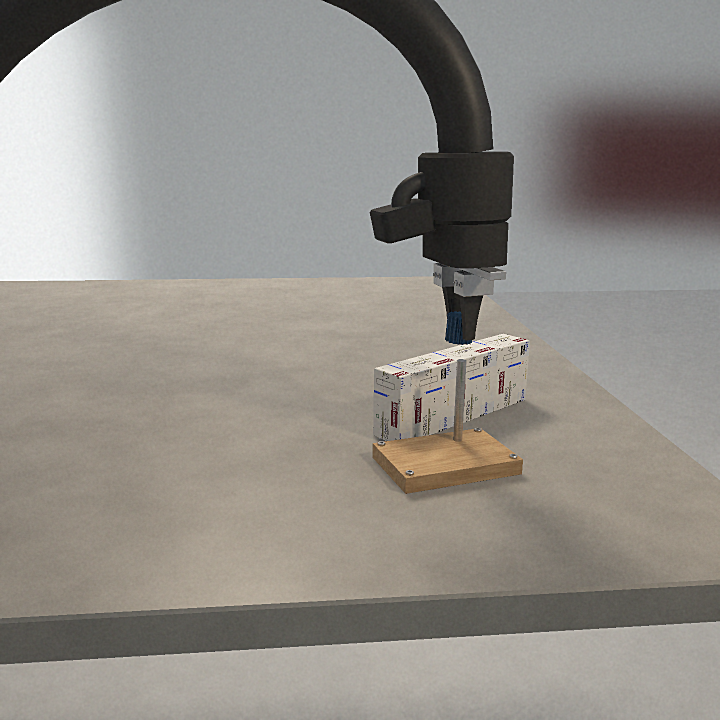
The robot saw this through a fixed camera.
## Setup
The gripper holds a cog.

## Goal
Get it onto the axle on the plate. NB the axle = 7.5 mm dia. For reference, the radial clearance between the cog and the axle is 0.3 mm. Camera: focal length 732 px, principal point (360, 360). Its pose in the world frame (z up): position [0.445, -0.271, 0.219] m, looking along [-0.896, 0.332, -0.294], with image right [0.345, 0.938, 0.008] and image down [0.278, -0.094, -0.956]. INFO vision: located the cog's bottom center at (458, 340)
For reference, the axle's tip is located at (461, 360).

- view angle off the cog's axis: 74°
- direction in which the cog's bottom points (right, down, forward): [-0.07, 0.95, 0.31]
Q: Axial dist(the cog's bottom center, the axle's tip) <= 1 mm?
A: no
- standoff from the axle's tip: 14 mm
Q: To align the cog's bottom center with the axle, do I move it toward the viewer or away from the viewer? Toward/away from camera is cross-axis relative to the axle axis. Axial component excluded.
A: toward
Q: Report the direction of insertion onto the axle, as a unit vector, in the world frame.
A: [0.00, 0.00, -1.00]
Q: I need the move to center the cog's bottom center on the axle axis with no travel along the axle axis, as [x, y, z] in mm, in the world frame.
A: [9.0, -1.0, 0.0]
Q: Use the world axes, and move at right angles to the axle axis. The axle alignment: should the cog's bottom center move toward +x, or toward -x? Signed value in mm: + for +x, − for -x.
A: 9
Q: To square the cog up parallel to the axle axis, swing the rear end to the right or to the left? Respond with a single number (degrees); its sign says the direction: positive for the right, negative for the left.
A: -4
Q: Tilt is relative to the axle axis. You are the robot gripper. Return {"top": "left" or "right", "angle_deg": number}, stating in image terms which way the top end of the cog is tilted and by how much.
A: {"top": "right", "angle_deg": 4}
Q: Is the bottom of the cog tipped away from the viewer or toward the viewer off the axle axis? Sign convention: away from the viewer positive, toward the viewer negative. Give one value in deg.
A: 1
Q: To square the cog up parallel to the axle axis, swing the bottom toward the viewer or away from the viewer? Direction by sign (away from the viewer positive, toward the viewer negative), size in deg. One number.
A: -1
